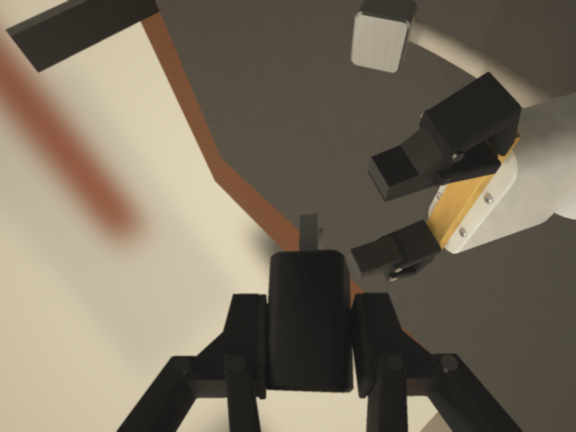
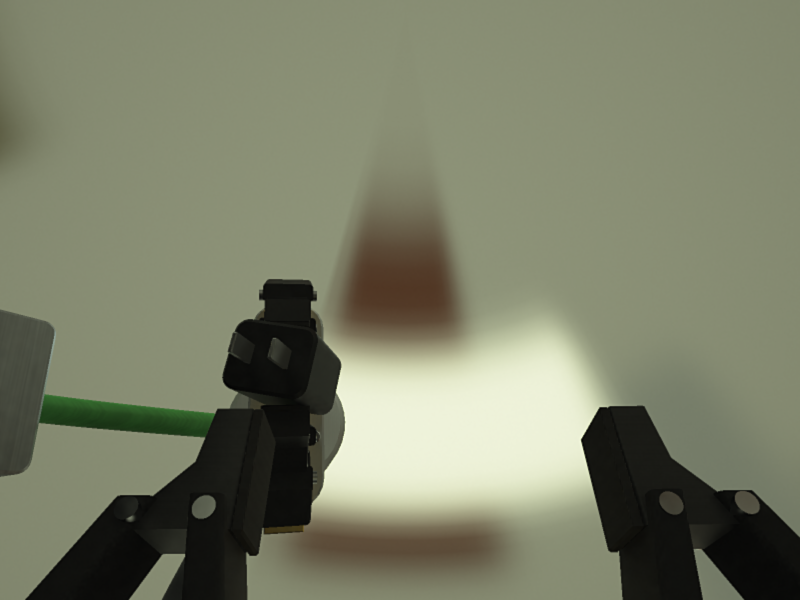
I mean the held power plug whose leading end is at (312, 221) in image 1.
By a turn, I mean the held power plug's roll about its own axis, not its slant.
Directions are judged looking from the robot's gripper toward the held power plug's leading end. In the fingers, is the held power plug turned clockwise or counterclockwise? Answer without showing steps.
Counterclockwise

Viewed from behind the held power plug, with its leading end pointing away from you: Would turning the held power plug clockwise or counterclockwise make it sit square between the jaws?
Clockwise
